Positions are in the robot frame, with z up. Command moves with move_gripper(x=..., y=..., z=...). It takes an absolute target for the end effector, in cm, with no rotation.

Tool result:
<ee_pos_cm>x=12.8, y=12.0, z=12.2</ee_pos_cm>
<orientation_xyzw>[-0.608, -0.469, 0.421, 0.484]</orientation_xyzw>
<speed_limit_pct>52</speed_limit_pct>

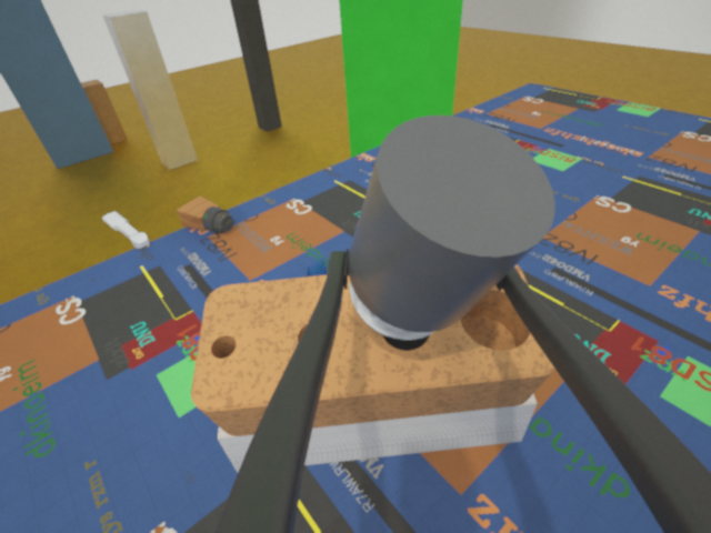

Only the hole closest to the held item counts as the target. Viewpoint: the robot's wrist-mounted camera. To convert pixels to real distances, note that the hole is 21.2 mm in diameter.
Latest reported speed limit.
52%
